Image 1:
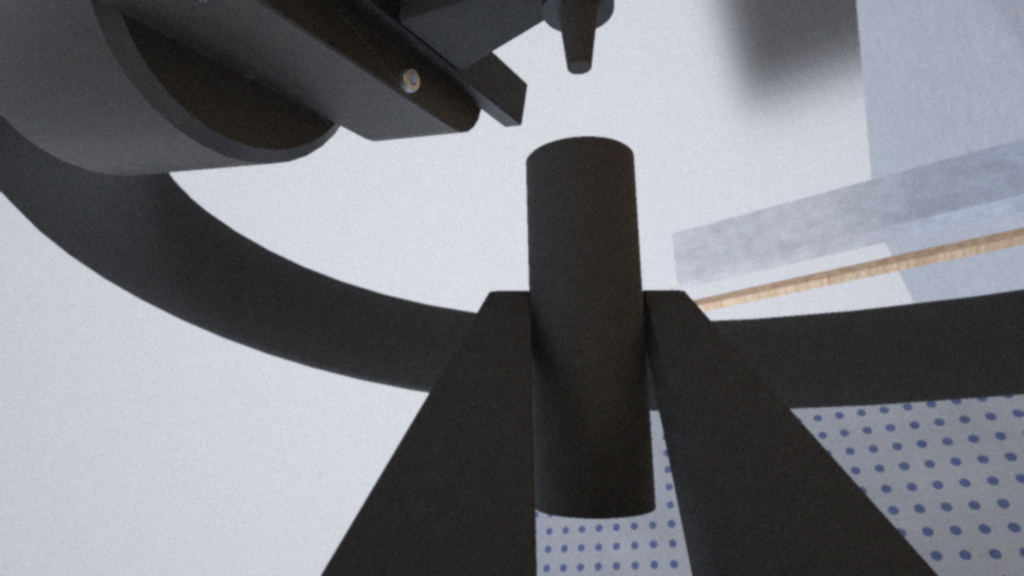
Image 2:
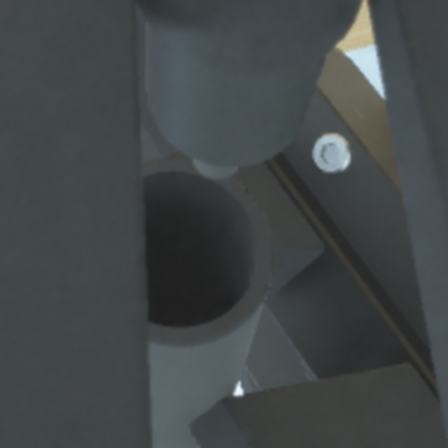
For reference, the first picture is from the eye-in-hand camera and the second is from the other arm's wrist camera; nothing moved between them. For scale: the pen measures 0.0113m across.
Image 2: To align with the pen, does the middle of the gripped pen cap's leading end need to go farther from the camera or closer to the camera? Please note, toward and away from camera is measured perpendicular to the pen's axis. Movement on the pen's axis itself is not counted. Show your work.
Image 2: leading end at (176, 246), pen at (216, 156)
Image 1: leading end at (579, 159), pen at (579, 67)
Let g be the gap along the axis, d the offset away from image 2's camera, and s the offset to the right in image 2
s ≈ -1.9 mm
In image 2 it looks 7.1 mm out along the axis: 0.45 g - 0.89 d - 0.02 s = 7.1
In image 1 it looks 11.8 mm out along the axis: 0.85 g - 0.3 d - 0.43 s = 11.8
Solving: g = 12.3 mm, d = -1.7 mm
Answer: farther

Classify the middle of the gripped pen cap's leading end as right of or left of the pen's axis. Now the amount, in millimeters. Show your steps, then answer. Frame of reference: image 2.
Leading end at (176, 246), pen at (216, 156)
Gap along the axis ≈ 12.3 mm
Pushed straight on, it lands at (185, 174)
Its miss has a component of 28.1 px left
Scale that way ≈ 14.69 px/mm
Offset = 28.1 / 14.69 = 1.9 mm
Answer: left, 1.9 mm

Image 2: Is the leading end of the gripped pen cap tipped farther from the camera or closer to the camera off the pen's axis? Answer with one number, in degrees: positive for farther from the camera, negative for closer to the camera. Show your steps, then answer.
Leading end at (176, 246)
30 mm back along its center line: (156, 370)
If it were straight, that would be at (159, 374)
The difference has a component of 3.9 px farther from the camera
At about 10.8 px/mm, that's 3.9 / 10.8 = 0.4 mm
Its back end leans asin(0.4 / 30) = 1° that way, so its leading end points closer to the camera
Answer: -1
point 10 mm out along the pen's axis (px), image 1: (581, 135)
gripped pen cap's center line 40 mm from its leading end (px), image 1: (592, 456)
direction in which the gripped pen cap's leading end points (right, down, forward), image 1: [-0.02, -0.98, 0.18]
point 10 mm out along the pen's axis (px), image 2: (206, 216)
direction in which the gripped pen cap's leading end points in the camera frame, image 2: [0.01, -0.59, -0.80]
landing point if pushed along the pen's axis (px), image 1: (577, 78)

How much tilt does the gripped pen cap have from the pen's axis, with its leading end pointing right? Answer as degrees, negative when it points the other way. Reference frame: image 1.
-1
